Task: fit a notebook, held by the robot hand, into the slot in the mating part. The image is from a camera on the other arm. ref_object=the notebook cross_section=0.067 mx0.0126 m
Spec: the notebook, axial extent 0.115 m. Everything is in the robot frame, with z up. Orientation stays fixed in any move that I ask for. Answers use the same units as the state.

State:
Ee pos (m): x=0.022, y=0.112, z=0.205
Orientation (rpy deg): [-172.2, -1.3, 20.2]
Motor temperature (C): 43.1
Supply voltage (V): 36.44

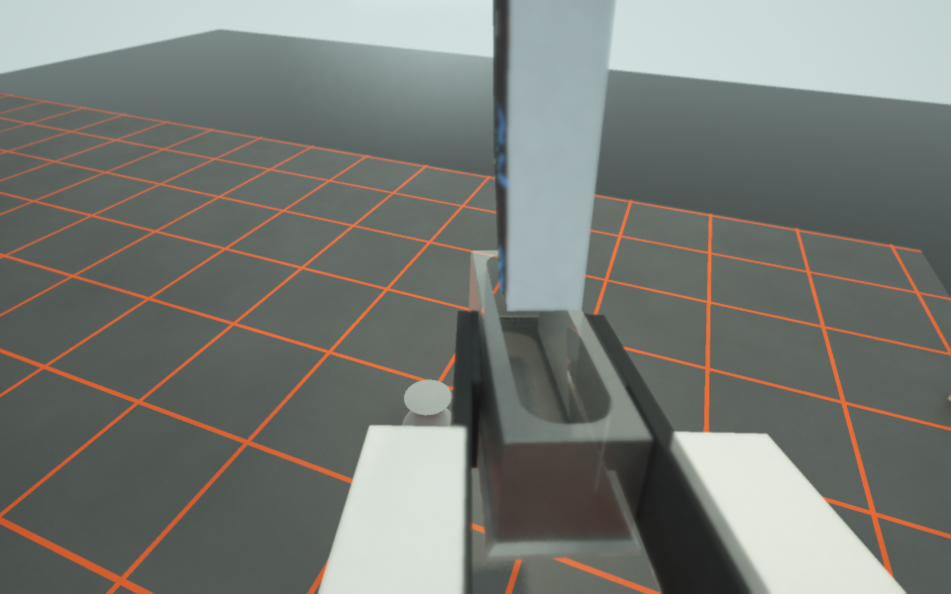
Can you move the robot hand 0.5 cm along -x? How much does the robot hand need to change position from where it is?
x=-0.005, y=0.000, z=0.000
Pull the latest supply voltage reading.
36.44 V
